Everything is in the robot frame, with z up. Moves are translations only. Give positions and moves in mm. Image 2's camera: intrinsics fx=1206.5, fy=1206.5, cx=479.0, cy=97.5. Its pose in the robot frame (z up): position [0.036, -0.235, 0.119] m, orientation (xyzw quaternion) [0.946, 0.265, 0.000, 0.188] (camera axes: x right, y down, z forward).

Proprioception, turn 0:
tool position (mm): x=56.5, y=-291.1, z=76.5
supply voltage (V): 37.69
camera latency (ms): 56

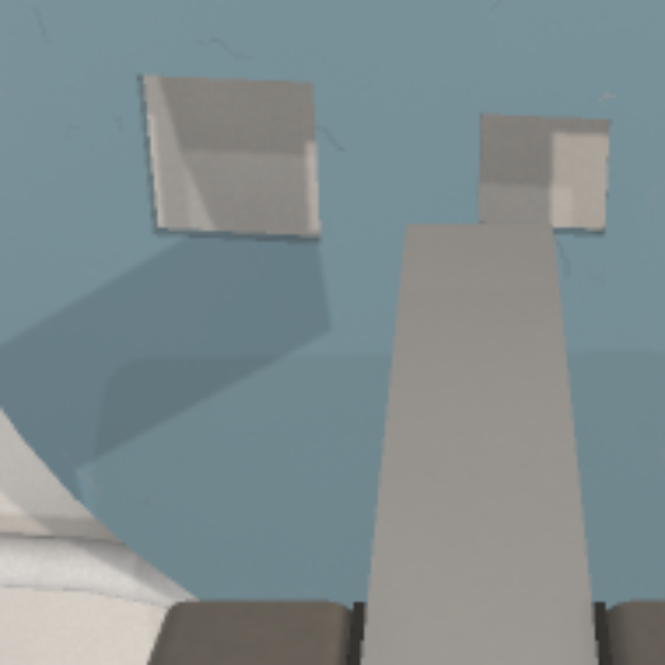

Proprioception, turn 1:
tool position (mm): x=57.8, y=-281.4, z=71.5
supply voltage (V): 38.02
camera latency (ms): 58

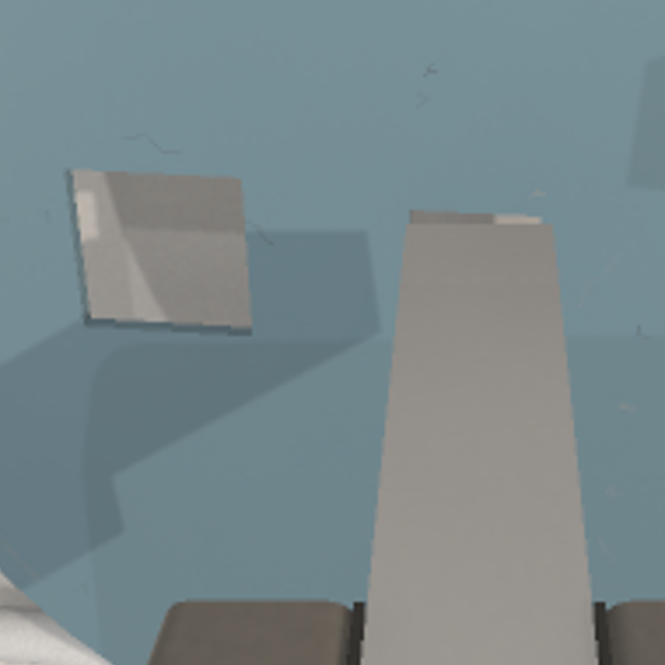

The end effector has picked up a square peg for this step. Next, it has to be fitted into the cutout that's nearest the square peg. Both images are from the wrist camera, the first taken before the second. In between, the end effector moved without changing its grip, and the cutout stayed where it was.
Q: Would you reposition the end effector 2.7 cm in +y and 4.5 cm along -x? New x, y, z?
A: x=12.8, y=-254.4, z=71.5

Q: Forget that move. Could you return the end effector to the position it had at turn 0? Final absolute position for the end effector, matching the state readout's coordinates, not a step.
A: x=56.5, y=-291.1, z=76.5
